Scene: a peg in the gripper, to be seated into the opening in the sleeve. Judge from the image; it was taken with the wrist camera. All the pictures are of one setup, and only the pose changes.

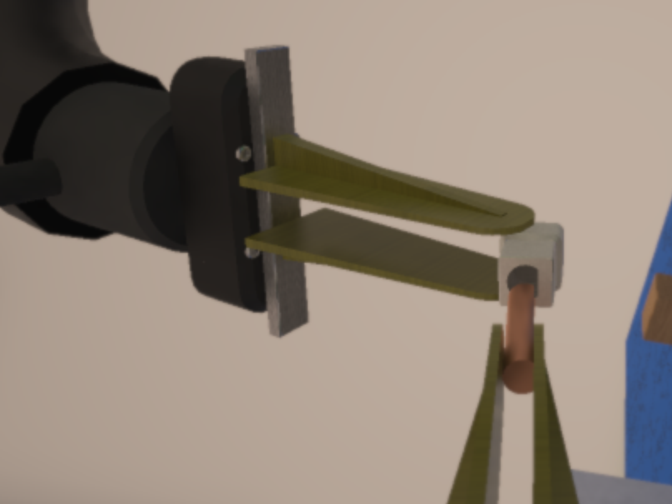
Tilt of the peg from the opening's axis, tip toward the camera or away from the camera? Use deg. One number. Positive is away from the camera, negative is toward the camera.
-1

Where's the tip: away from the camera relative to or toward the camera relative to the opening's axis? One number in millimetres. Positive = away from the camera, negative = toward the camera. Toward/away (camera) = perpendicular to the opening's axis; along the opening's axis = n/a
4.1

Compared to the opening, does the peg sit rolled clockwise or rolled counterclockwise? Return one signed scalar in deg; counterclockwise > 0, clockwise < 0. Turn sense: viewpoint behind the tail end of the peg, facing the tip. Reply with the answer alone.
0

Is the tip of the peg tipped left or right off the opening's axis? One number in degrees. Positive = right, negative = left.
-5

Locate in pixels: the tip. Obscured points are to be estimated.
(524, 298)

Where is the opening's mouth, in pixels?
(525, 282)

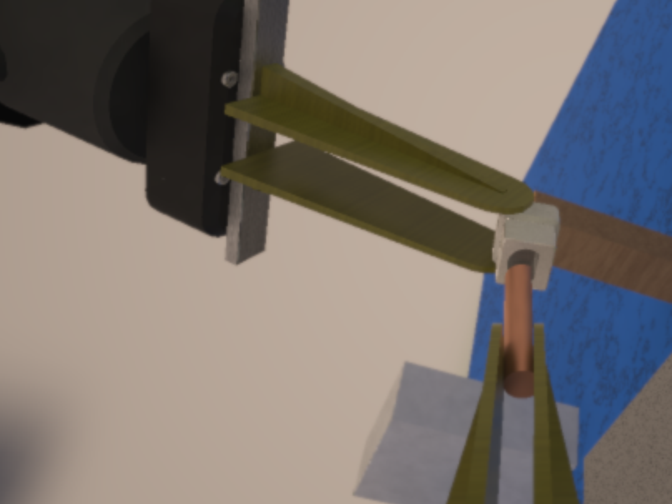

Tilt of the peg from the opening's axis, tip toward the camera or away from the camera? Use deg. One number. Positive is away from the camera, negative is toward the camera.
-10

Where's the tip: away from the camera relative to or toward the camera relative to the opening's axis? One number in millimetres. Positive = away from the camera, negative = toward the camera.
-2.0

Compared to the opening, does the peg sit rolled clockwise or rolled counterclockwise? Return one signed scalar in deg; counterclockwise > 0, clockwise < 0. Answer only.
13

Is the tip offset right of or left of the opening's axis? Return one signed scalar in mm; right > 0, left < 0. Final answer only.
-0.9

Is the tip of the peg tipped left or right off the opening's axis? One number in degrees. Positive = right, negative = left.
-1

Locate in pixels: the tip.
(521, 277)

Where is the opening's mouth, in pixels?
(525, 265)

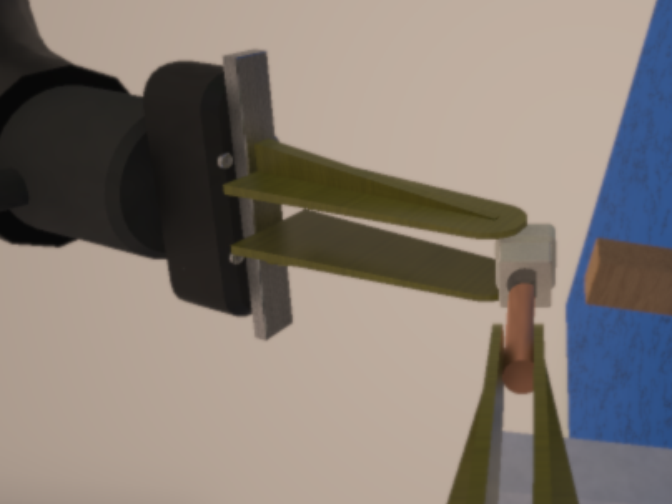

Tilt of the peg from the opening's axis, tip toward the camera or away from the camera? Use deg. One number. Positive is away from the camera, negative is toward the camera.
0

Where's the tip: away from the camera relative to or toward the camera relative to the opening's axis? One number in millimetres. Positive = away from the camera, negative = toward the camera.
0.0

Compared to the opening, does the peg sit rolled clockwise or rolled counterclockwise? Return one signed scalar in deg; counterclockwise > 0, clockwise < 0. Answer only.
0

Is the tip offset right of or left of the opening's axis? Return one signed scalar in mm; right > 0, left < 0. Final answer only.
0.0

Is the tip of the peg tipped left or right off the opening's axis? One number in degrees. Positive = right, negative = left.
0

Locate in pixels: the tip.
(524, 298)

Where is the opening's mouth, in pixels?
(525, 284)
